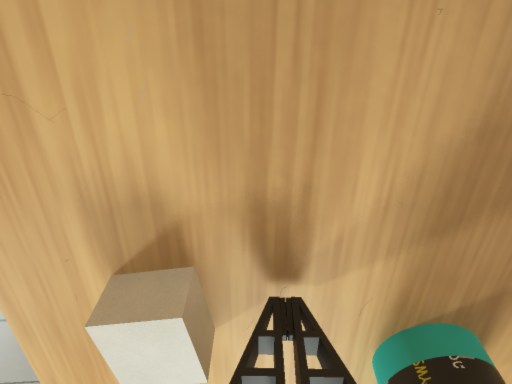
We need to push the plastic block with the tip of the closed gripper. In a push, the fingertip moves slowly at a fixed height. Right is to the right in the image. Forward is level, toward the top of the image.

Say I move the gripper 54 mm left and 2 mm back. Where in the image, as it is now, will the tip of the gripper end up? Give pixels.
(148, 302)

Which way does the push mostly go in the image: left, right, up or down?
left

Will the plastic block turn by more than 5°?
Yes

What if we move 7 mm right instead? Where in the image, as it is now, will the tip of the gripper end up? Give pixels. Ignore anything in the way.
(302, 300)

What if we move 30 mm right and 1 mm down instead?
(360, 298)
